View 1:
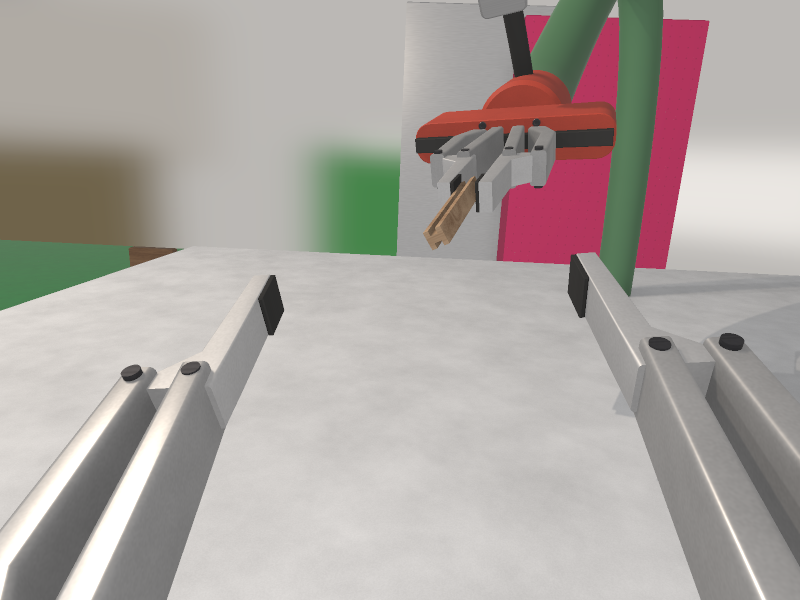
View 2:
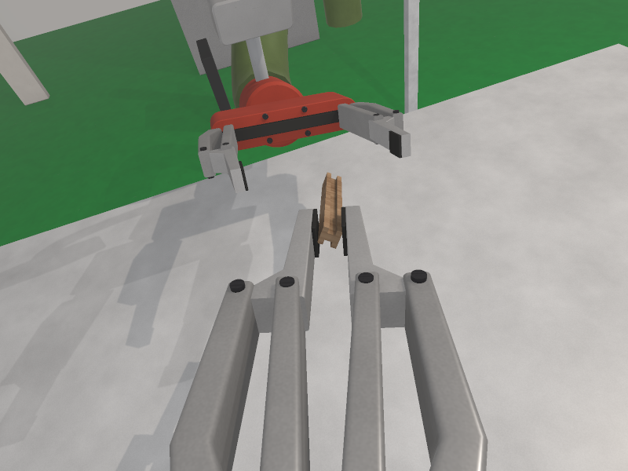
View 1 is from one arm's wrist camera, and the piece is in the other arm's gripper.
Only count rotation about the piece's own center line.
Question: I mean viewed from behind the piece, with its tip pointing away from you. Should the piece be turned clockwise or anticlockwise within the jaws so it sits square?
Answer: anticlockwise

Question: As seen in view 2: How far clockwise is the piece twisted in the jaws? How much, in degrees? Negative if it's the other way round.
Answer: 24

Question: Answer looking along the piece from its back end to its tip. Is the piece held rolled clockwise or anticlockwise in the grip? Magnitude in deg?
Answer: 24 degrees clockwise
